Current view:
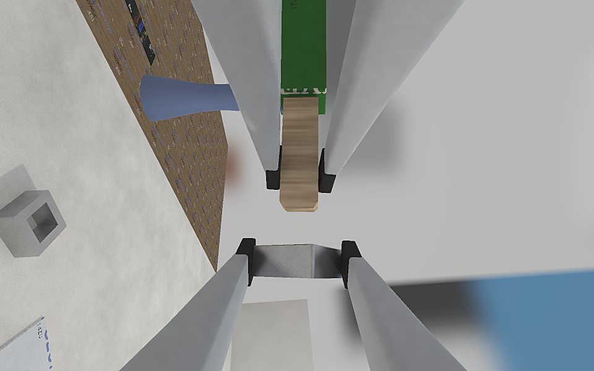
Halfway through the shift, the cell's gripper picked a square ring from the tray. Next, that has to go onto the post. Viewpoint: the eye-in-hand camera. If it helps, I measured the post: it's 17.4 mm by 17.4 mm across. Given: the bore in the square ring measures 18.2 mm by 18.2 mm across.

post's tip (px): (299, 209)
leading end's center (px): (298, 247)
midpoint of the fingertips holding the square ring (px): (298, 254)
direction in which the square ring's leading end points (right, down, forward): [0.02, -0.96, 0.29]
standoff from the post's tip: 17.8 mm
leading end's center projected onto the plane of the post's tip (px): (299, 209)
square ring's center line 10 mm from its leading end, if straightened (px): (298, 270)
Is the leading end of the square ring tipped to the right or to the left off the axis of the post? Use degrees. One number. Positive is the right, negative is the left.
0
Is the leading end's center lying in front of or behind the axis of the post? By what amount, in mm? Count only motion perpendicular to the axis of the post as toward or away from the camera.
Can't tell exactly from this view: somewhere between 9.0 mm in front and 2.0 mm behind. A closer look or another angle would help.
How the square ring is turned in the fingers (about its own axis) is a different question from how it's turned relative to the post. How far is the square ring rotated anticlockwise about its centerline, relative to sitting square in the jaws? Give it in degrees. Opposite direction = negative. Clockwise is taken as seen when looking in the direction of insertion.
30
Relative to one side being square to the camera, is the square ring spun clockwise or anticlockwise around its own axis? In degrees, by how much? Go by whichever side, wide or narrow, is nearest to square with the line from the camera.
anticlockwise, 30°
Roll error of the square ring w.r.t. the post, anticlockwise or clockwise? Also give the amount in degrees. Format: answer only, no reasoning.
anticlockwise, 26°
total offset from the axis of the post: 0.4 mm
